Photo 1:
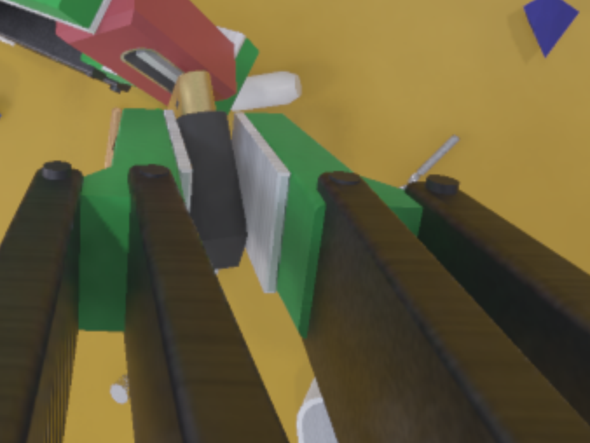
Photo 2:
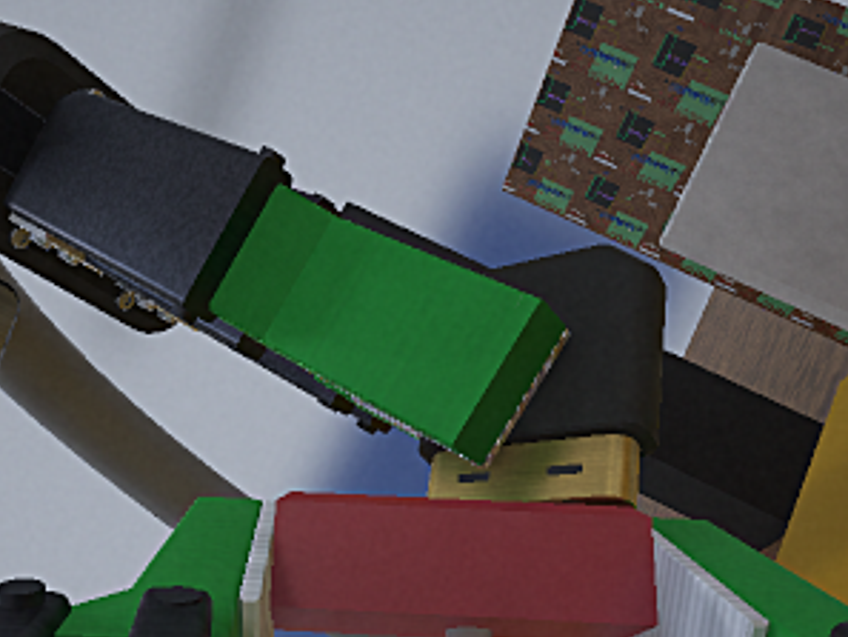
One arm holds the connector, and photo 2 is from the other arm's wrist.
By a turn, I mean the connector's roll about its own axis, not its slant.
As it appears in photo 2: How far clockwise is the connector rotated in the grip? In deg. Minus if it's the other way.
0
